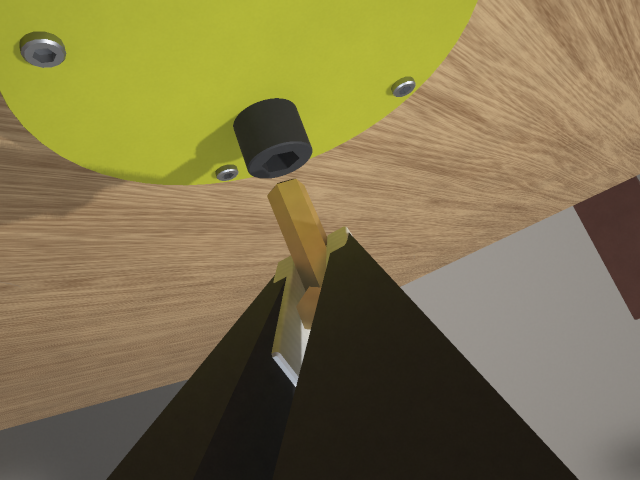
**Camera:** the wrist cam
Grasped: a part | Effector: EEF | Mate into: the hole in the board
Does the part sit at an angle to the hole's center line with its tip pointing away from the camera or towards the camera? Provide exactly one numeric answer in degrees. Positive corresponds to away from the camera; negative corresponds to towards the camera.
5
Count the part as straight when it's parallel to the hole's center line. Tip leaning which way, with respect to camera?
Away from the camera.
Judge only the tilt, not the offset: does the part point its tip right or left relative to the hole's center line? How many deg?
3° left
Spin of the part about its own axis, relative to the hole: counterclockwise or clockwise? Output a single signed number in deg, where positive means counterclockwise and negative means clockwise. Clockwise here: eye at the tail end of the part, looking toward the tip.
4
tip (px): x=285, y=188
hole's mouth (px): x=280, y=162
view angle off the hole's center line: 64°
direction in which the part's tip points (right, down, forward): [-0.37, -0.86, 0.35]
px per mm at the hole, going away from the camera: 1.8
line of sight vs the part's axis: 62°
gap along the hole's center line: 7.0 mm
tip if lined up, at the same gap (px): x=289, y=186
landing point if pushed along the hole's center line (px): x=276, y=164
